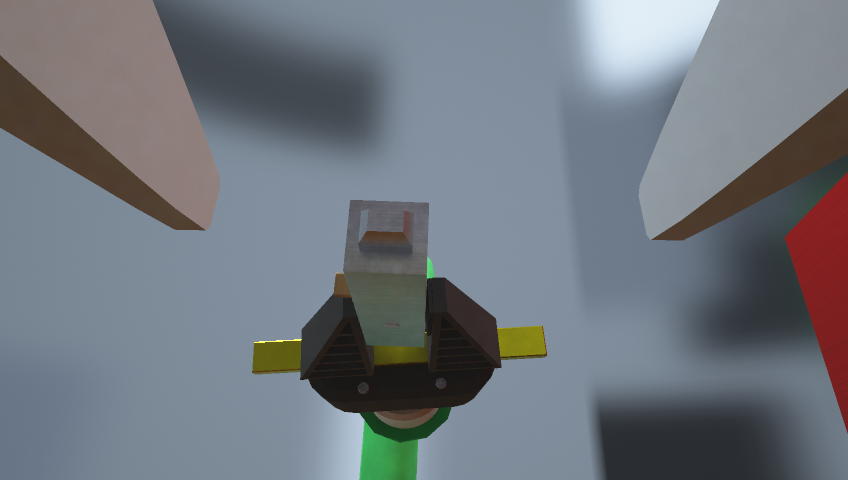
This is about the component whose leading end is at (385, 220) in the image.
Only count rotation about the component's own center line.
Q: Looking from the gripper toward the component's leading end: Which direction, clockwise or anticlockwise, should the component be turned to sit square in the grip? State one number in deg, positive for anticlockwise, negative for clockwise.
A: -5.5
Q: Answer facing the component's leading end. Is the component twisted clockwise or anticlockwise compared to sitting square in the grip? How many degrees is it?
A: Clockwise, 5.5°
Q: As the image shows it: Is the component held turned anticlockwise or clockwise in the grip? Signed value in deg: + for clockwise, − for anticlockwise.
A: 5.5
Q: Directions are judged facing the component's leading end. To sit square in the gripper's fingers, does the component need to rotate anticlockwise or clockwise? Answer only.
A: Anticlockwise
